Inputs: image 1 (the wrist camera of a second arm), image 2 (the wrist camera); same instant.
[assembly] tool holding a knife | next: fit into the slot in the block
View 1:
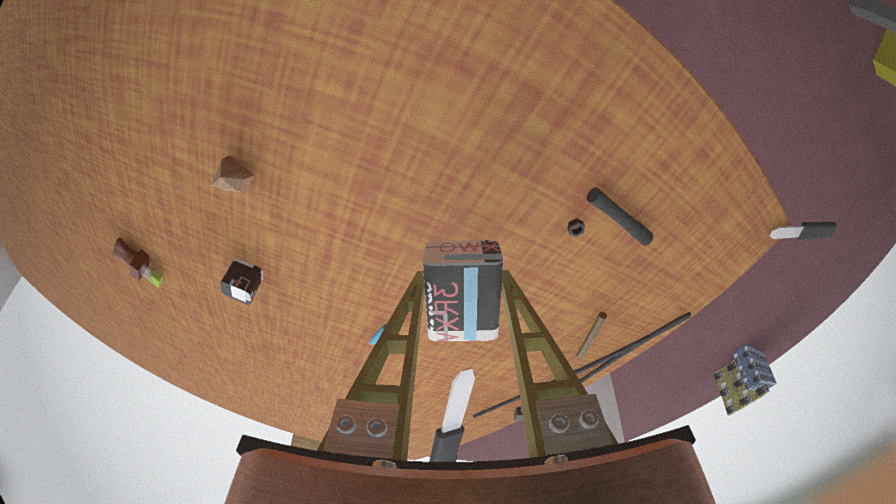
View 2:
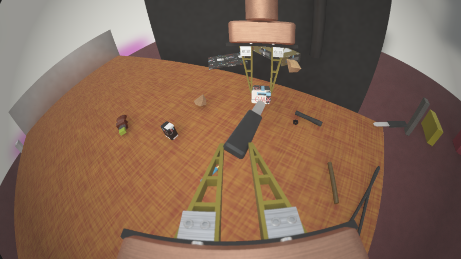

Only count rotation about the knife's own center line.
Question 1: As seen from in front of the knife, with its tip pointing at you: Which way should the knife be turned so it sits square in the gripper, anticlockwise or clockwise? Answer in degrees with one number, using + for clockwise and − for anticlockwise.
27

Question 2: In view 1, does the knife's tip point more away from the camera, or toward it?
toward
